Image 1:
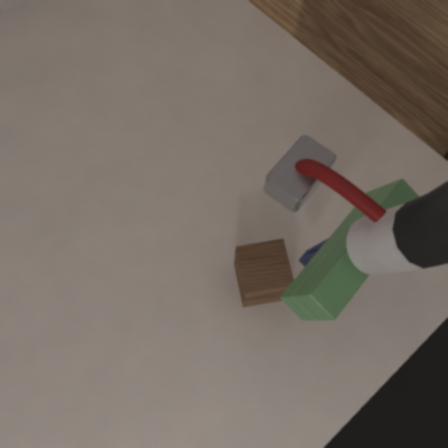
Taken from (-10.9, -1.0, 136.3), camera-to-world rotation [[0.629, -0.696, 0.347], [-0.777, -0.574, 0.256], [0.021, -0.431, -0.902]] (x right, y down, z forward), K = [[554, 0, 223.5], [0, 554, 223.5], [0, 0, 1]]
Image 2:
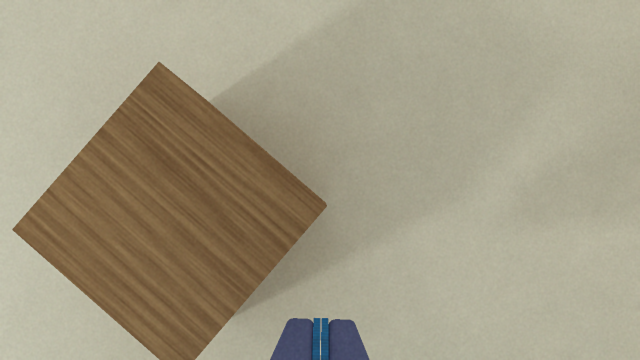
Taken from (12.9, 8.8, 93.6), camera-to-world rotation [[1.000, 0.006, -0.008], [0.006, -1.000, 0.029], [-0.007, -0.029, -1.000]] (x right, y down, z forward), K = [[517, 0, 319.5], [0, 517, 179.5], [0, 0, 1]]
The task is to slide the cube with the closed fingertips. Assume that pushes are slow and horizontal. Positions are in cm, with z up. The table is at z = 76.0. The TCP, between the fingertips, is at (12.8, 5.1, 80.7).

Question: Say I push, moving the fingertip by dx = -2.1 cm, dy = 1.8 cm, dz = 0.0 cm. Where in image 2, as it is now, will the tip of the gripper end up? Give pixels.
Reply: (236, 268)

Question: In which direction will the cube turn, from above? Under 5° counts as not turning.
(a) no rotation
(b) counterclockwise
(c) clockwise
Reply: a
